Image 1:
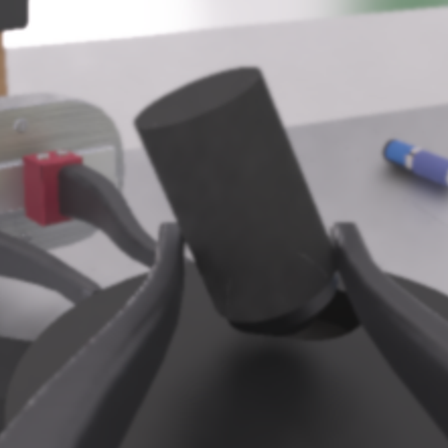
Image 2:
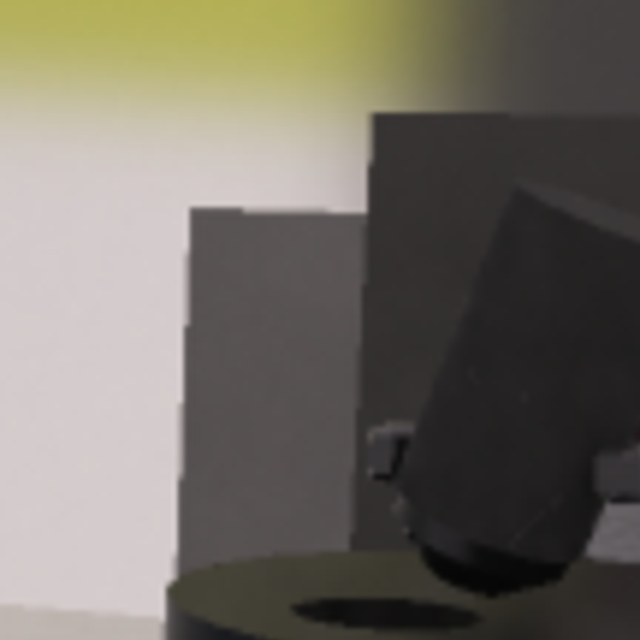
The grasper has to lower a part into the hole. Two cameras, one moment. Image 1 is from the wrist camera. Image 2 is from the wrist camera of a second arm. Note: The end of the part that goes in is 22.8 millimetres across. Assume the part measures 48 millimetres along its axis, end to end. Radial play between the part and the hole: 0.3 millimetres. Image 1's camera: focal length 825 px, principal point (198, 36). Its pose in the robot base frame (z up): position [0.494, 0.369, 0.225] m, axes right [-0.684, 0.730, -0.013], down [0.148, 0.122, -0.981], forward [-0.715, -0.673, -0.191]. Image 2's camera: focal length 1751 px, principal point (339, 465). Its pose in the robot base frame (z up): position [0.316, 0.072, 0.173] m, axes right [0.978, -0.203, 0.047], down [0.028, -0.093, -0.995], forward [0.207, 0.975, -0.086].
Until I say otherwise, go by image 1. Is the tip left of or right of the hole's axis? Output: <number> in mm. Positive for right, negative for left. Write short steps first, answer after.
Tip at (291, 319), hole at (306, 309)
Gap along the axis ≈ 4.1 mm
Pushed straight in, it lands at (291, 338)
Its miss has a component of 14.9 px left
Scale that way ≈ 5.06 px/mm
Offset = 14.9 / 5.06 = 2.9 mm
So: -2.9

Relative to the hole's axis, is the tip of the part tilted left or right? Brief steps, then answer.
Tip at (291, 319)
30 mm back along its center line: (233, 182)
If it were straight, that would be at (293, 171)
The difference has a component of 59.0 px left
At about 5.41 px/mm, that's 59.0 / 5.41 = 10.9 mm
Its tail end leans asin(10.9 / 30) = 21° that way, so its tip points right
So: Right

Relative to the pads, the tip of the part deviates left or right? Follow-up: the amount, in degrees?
22 deg right

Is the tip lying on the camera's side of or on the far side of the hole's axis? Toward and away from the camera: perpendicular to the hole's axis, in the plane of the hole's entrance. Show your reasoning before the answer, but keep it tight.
Image 1: tip at (291, 319), hole at (306, 309)
Image 2: tip at (464, 576), hole at (386, 613)
Let g be the gap along the axis, d the offset away from image 1's camera, and s the offset to the right in image 1
s ≈ -2.9 mm
In image 1 it looks -1.9 mm out along the axis: 0.87 g + 0.49 d = -1.9
In image 2 it looks 5.2 mm out along the axis: 0.99 g - 0.13 d + 0.11 s = 5.2
Solving: g = 4.1 mm, d = -11.2 mm
So: Camera's side
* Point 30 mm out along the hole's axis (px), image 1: (308, 171)
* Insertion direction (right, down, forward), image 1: [0.01, 0.98, 0.19]
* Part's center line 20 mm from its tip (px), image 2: (523, 433)
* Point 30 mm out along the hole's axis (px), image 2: (398, 367)
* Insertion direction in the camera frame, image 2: [-0.05, 1.00, 0.09]
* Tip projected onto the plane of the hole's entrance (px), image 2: (462, 608)
